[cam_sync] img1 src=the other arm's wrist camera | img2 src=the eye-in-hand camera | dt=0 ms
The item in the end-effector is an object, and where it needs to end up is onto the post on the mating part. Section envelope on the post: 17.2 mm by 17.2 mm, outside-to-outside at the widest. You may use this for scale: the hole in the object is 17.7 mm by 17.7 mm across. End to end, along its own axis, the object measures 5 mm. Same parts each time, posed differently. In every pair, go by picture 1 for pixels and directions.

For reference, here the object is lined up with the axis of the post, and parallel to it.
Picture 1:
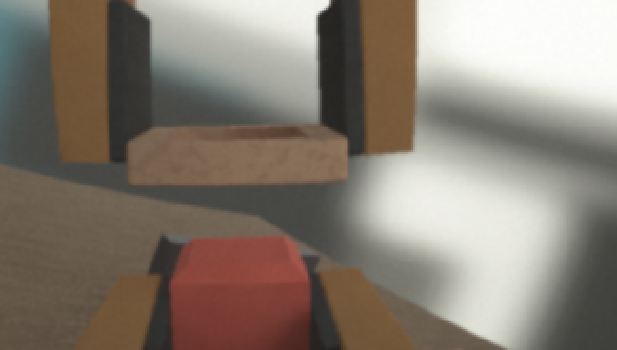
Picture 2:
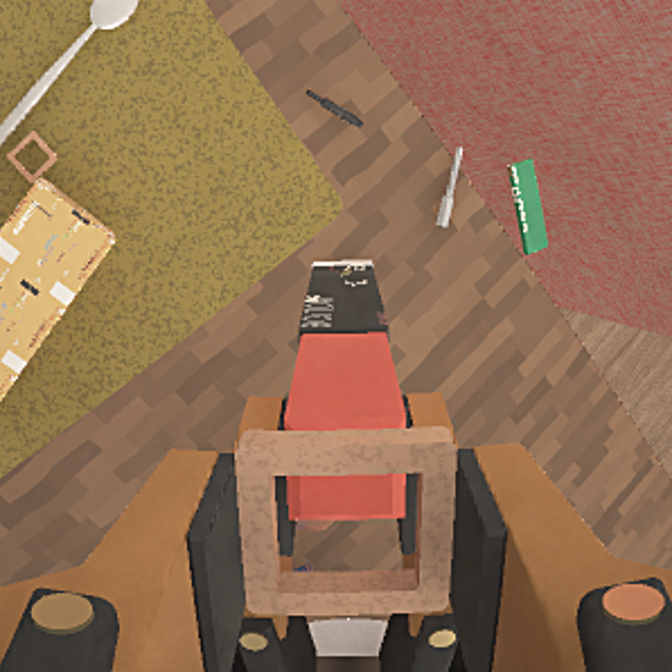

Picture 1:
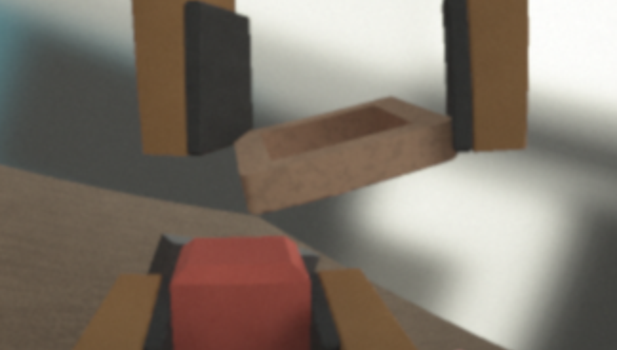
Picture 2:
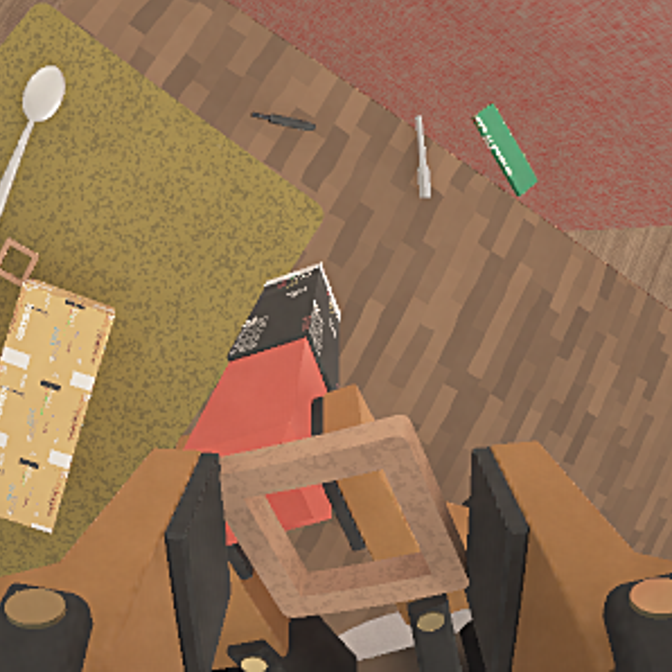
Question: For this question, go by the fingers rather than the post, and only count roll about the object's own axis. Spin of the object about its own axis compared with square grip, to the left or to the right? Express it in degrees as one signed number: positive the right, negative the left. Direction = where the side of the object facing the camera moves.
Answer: 21
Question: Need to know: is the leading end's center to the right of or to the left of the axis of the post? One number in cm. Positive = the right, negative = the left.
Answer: 1.3
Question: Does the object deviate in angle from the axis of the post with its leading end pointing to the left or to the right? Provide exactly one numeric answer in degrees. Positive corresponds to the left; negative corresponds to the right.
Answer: -11
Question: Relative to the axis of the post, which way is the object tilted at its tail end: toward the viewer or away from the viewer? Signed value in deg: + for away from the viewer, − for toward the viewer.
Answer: -6
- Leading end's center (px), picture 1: (336, 164)
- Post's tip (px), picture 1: (239, 249)

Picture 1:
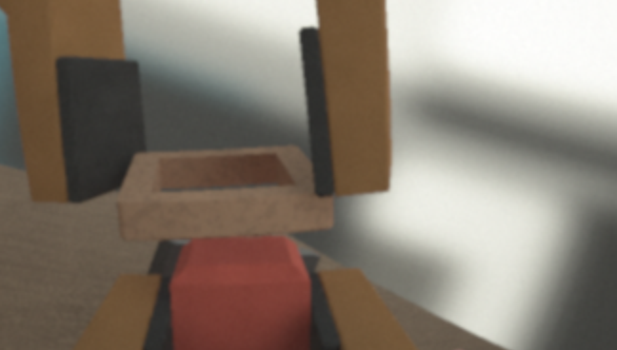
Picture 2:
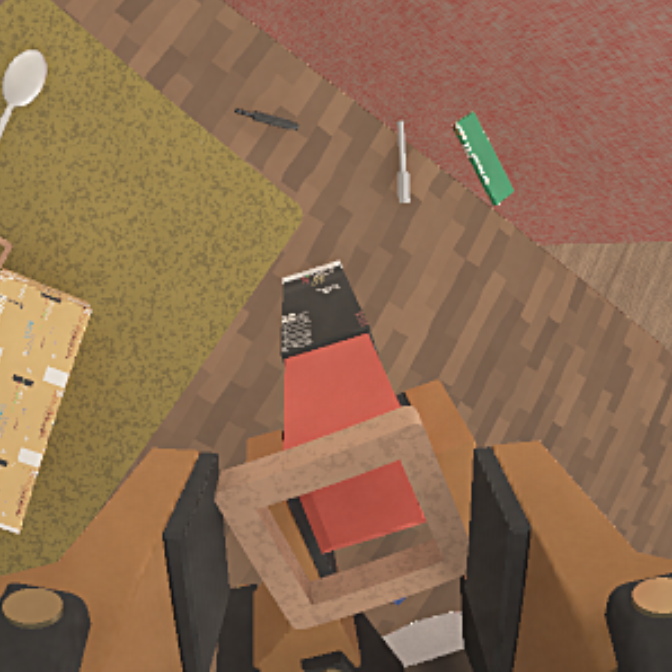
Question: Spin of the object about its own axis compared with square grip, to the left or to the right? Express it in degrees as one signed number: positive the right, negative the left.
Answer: 20
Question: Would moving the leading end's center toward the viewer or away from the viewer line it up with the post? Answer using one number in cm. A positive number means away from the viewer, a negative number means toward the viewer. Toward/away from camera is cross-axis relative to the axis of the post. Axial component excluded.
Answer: -0.1
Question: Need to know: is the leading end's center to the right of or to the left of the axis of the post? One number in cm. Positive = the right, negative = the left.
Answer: -0.2
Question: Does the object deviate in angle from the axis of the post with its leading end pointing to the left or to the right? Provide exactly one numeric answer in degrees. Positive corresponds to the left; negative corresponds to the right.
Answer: -1
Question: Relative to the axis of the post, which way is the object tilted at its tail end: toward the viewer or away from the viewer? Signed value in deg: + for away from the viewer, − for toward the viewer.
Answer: -6
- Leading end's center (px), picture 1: (222, 204)
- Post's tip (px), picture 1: (239, 249)

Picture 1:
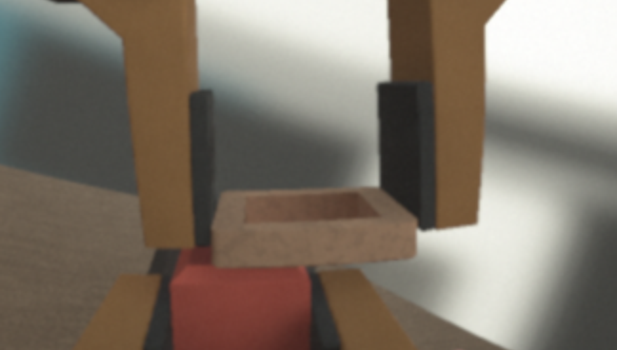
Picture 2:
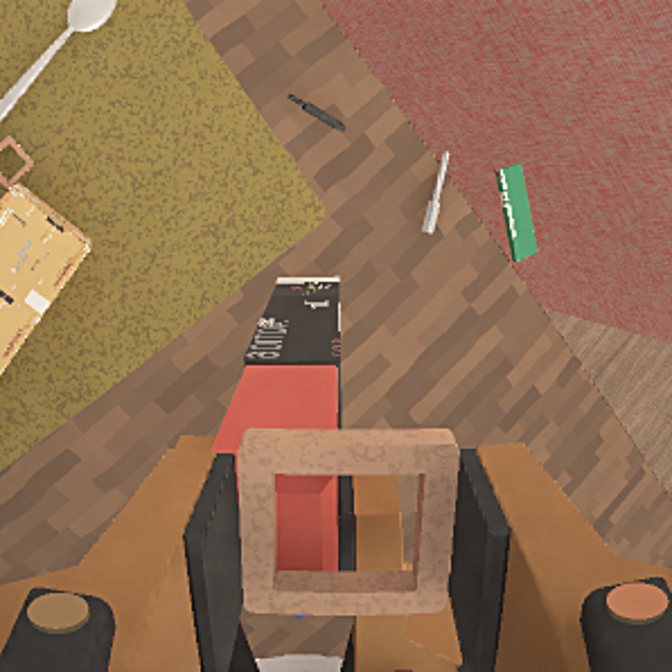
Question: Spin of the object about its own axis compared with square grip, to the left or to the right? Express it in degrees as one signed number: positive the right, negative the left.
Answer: -2
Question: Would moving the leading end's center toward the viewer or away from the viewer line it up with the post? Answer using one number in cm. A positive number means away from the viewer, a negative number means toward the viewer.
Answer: -0.4
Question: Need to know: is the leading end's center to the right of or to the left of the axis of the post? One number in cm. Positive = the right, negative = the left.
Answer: 1.0
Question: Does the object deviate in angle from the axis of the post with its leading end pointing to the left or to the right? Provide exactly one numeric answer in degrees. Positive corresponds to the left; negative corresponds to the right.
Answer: 0
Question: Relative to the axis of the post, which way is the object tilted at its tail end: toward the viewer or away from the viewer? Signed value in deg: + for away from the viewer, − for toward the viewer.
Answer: 0
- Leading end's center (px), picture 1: (307, 239)
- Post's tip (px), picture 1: (239, 249)

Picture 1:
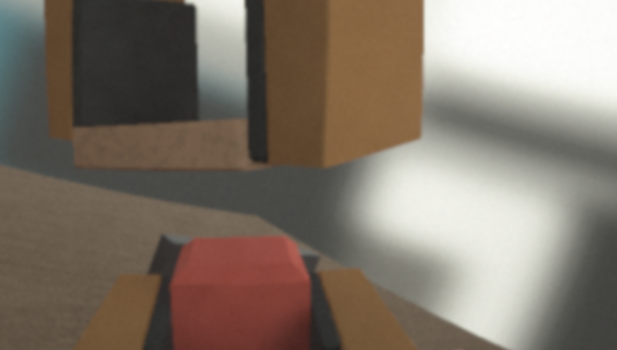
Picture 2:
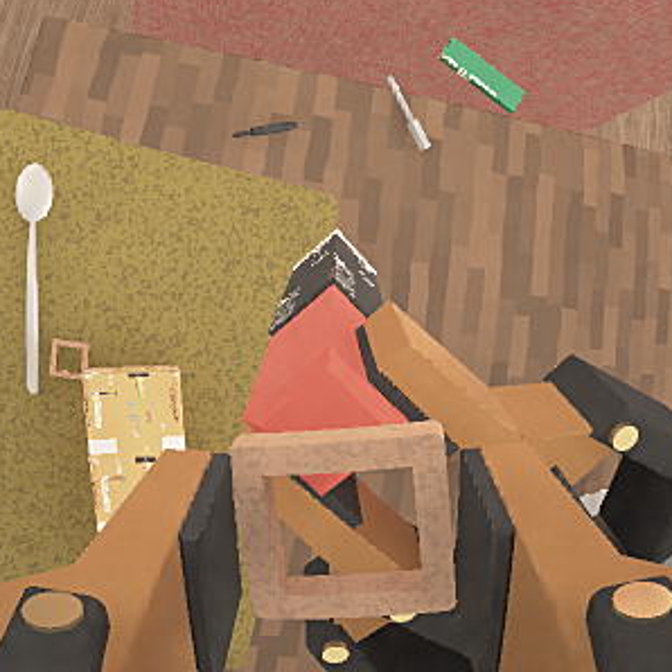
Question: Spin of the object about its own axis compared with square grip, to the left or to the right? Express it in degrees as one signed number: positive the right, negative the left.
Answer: 5
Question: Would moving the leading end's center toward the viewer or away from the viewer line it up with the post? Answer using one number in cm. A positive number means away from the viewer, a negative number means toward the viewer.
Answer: 0.7
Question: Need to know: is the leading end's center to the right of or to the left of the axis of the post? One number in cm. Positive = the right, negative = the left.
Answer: -0.2
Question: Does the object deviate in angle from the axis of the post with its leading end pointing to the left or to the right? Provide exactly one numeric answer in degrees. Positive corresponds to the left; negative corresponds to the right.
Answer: -2
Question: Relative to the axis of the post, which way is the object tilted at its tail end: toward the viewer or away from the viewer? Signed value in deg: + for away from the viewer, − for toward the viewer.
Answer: 5
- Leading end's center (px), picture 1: (218, 163)
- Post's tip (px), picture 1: (239, 249)

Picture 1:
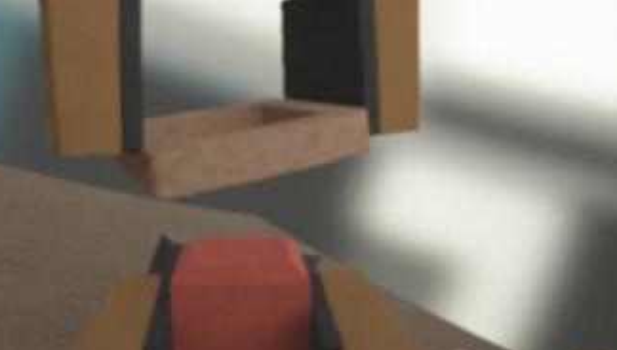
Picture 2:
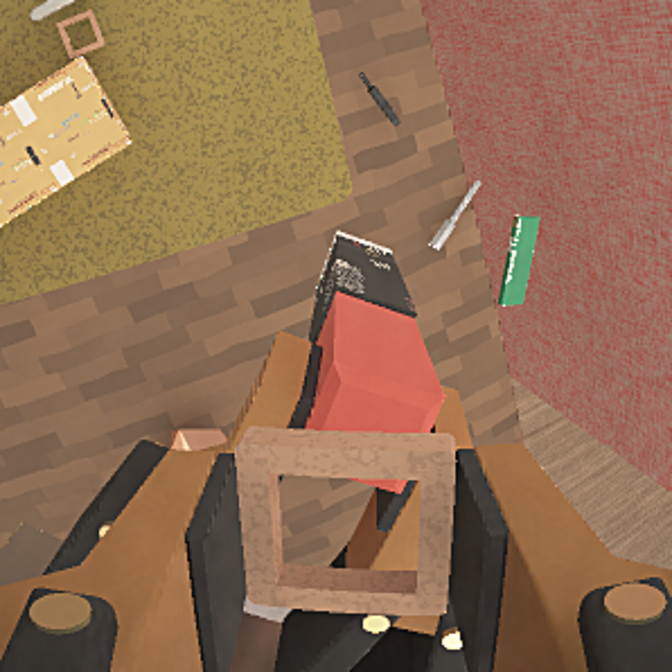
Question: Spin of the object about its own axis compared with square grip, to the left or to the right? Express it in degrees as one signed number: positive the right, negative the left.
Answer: 0
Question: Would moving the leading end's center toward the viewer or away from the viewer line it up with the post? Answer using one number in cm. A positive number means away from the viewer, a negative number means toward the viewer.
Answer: 0.6
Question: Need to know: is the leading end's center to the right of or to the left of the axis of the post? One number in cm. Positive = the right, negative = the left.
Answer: -0.1
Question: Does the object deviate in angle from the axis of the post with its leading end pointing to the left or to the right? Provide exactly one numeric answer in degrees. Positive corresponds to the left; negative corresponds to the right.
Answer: -6
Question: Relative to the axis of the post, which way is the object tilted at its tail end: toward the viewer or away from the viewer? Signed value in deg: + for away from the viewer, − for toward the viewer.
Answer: -5
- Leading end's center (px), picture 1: (230, 158)
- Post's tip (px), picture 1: (239, 249)
